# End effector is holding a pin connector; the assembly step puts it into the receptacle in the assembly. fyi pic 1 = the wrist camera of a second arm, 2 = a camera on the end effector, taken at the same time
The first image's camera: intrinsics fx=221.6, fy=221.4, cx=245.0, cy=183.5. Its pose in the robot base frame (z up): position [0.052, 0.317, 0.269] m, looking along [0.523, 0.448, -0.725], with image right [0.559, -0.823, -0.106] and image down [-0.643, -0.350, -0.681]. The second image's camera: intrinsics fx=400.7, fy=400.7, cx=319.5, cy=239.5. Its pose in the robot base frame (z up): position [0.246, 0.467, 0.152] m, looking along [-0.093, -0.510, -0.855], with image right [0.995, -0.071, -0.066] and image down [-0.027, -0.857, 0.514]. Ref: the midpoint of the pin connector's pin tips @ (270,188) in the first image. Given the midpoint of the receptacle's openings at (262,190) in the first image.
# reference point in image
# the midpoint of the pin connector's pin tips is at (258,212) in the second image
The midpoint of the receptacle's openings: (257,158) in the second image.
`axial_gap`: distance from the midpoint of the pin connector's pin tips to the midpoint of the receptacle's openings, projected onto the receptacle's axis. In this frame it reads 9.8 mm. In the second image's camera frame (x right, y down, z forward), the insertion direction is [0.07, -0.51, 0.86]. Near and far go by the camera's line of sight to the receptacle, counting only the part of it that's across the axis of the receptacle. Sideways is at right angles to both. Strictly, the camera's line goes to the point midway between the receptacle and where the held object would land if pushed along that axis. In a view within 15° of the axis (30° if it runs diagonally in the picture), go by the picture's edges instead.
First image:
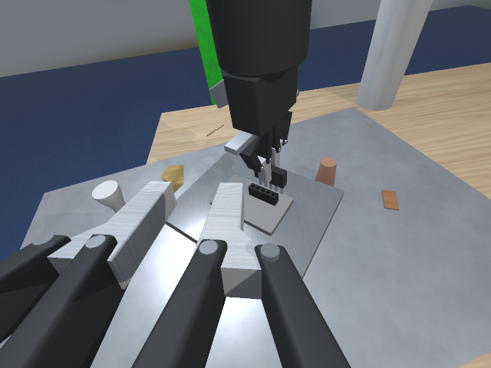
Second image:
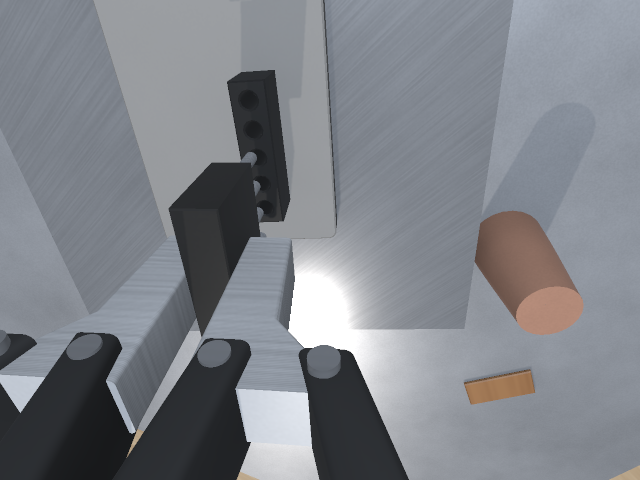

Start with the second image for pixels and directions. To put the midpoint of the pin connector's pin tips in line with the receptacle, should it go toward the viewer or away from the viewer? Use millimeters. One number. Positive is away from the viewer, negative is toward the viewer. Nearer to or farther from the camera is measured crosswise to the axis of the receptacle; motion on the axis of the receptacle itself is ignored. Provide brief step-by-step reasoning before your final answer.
The second image: leading end at (258,212), receptacle at (257,158)
The first image: leading end at (270,188), receptacle at (262,190)
Let g be the gap along the axis, d the offset away from the second image's camera, and s the offset to the right in the second image
s ≈ 6.9 mm
In the second image it looks 12.8 mm out along the axis: 0.39 g + 0.92 d - 0.07 s = 12.8
In the first image it looks 1.5 mm out along the axis: 0.66 g - 0.69 d + 0.3 s = 1.5
Solving: g = 9.9 mm, d = 10.3 mm
Final answer: -10.3
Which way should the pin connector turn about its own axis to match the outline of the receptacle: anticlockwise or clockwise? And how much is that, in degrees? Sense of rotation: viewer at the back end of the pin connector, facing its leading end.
2 degrees anticlockwise
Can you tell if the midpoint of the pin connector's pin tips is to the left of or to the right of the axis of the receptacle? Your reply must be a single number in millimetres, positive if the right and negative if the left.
6.9
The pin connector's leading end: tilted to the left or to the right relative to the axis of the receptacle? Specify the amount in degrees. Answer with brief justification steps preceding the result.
Leading end at (258,212)
30 mm back along its center line: (226,274)
If it were straight, that would be at (231,274)
The difference has a component of 3.9 px to the left
At about 4.64 px/mm, that's 3.9 / 4.64 = 0.8 mm
Its back end leans asin(0.8 / 30) = 2° that way, so its leading end points to the right
Final answer: 2 degrees right
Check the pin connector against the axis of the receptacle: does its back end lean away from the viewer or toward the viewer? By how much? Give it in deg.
1 degree away
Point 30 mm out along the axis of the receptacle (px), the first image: (261,174)
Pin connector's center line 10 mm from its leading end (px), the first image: (270,183)
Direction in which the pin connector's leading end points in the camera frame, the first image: [0.12, 0.66, 0.74]
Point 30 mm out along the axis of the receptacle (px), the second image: (230,203)
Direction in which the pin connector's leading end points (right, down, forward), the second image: [0.10, -0.51, 0.85]
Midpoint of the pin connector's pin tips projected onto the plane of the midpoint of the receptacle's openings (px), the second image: (264,197)
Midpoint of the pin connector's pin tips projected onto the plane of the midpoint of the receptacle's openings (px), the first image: (271,193)
